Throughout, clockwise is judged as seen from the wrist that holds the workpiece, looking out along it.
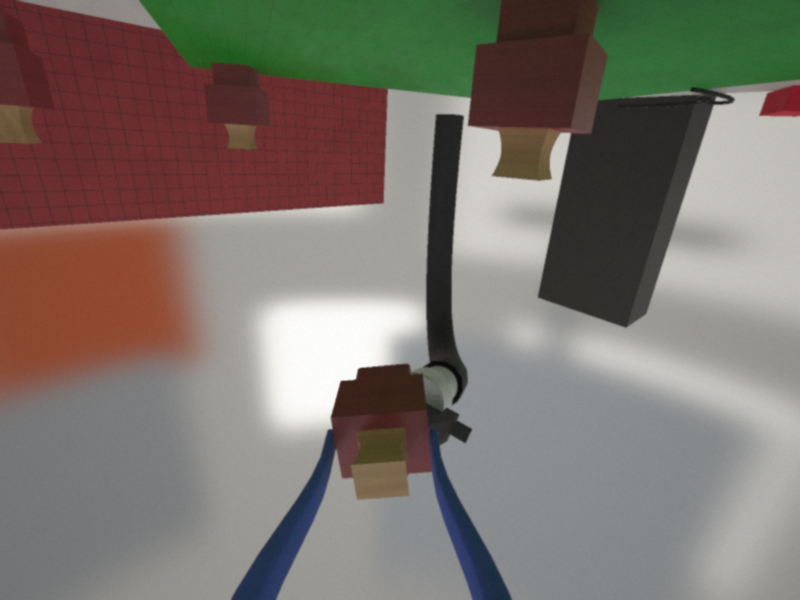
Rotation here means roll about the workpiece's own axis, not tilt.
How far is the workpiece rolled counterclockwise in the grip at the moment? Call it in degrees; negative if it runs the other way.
5.4
